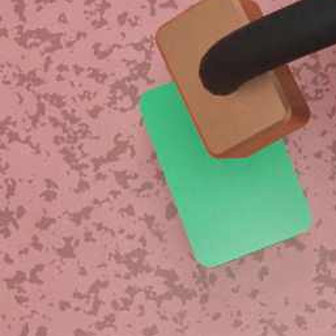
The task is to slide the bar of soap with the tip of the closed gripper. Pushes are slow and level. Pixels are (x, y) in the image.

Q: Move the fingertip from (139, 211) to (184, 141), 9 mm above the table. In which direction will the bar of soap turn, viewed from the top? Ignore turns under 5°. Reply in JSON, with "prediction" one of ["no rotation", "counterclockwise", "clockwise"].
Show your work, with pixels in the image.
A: In the image, it goes mostly up.
The center of mass is at (225, 164).
The push's line passes left of the center of mass.
Pushing up, left of the center of mass, turns it clockwise.
Answer: {"prediction": "clockwise"}
